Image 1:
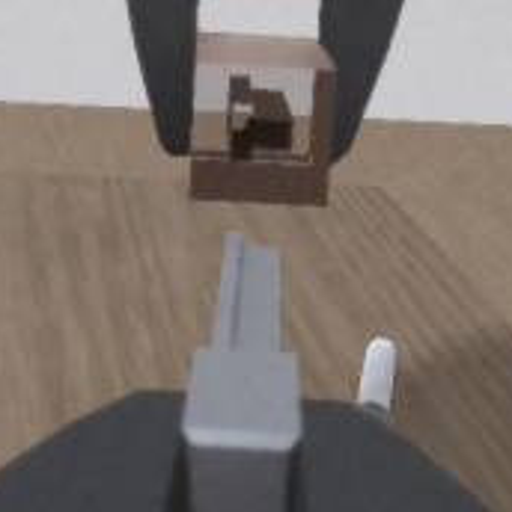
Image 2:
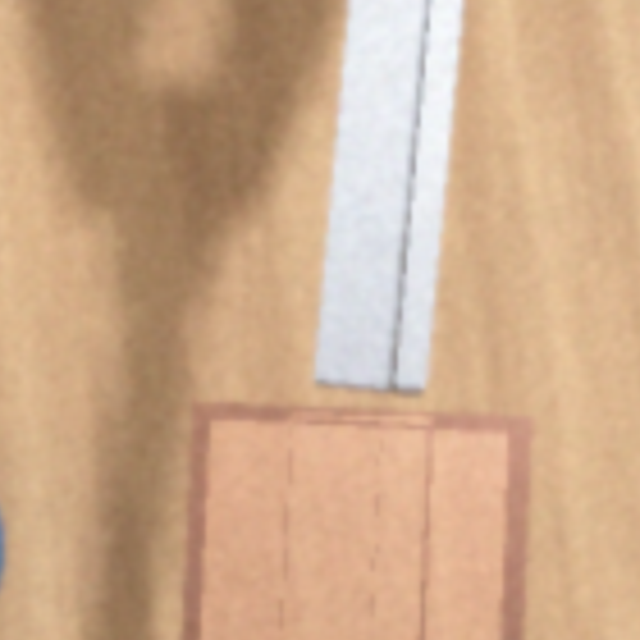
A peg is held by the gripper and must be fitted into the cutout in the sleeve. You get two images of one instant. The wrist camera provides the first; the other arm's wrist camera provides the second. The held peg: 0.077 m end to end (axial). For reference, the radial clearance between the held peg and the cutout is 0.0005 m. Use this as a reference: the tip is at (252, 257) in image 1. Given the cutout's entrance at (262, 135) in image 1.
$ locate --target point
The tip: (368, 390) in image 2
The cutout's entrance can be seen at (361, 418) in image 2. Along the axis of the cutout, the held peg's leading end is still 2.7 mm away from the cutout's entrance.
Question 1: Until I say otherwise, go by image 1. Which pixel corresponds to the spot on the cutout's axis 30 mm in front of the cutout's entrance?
(273, 183)
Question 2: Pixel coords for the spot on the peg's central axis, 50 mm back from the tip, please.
(244, 383)
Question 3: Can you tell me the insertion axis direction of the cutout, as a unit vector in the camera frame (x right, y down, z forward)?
[-0.04, -0.20, 0.98]
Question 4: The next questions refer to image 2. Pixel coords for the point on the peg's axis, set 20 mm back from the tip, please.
(397, 85)
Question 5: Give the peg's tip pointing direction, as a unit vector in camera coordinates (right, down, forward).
[-0.09, 0.99, -0.06]
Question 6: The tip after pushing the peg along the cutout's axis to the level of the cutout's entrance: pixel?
(366, 432)
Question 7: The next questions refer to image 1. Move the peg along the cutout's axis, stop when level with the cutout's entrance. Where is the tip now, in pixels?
(251, 252)
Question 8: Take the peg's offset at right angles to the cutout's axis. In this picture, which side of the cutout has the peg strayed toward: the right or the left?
It has strayed toward the left.
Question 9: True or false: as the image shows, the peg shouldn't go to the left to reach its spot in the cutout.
True
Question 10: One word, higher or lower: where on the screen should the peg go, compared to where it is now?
higher
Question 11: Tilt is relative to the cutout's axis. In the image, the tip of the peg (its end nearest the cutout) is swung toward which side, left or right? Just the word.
right
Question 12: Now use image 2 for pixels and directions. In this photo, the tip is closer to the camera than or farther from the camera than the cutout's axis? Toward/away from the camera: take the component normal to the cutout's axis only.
Farther
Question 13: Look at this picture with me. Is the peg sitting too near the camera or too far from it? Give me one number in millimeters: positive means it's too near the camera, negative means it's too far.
-16.0 mm
